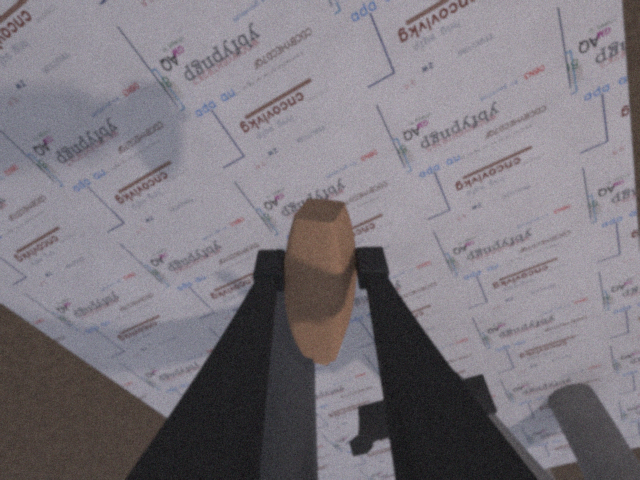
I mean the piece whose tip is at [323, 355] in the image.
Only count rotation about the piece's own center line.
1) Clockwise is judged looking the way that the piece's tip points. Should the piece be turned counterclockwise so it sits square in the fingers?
Yes

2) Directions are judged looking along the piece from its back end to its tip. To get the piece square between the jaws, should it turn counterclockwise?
Yes

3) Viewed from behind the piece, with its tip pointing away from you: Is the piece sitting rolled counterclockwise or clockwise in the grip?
Clockwise

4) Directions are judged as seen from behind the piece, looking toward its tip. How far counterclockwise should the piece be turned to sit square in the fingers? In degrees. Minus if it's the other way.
18
